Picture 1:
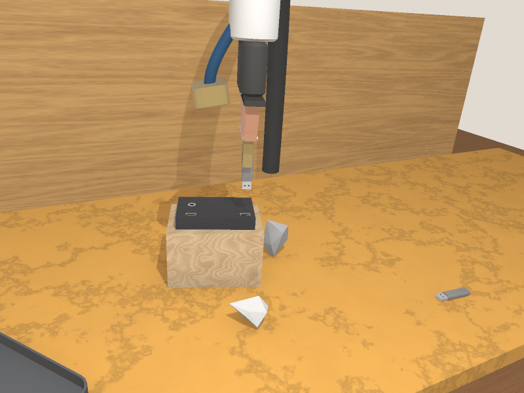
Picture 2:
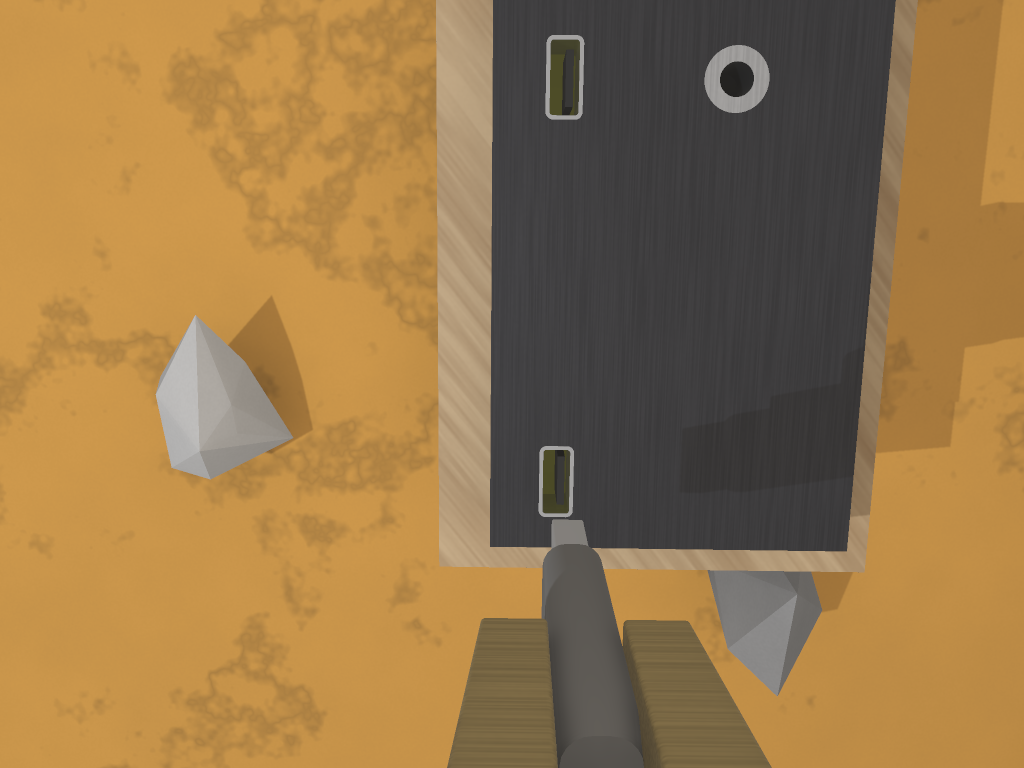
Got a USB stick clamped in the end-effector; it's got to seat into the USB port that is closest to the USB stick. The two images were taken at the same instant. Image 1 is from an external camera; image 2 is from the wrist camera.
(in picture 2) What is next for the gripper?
It's lined up and straight, so slide it straight in.
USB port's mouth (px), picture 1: (245, 214)
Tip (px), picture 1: (246, 188)
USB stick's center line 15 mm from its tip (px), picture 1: (246, 178)
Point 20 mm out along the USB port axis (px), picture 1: (245, 200)
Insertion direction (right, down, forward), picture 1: [-0.06, 0.91, 0.40]
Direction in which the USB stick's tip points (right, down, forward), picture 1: [-0.06, 0.91, 0.41]
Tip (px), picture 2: (566, 558)
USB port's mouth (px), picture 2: (556, 481)
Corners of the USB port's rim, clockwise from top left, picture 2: (543, 449), (570, 449), (568, 513), (542, 513)
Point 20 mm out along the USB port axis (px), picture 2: (561, 517)
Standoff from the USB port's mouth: 37.8 mm
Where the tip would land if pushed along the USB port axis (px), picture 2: (555, 481)
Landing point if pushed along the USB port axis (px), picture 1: (245, 214)
